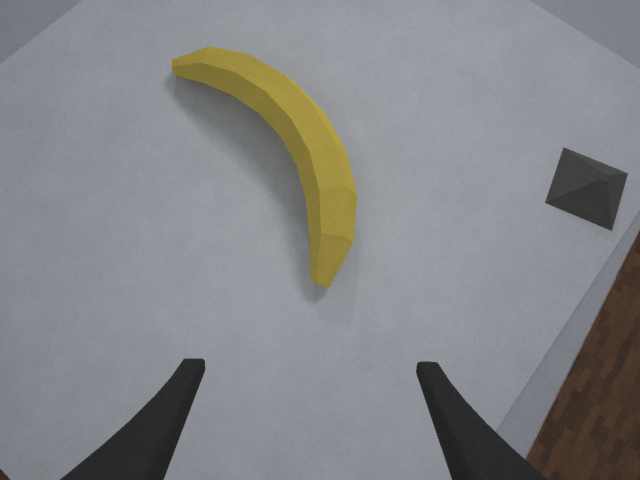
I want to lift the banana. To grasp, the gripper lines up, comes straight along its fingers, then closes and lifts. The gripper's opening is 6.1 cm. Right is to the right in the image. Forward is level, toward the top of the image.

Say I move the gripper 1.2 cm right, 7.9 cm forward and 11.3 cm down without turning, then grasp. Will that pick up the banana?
Yes.

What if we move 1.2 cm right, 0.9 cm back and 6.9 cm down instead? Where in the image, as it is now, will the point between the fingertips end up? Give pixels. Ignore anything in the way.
(337, 381)

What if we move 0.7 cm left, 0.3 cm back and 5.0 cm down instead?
(295, 368)

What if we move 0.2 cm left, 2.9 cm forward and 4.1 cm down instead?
(306, 287)
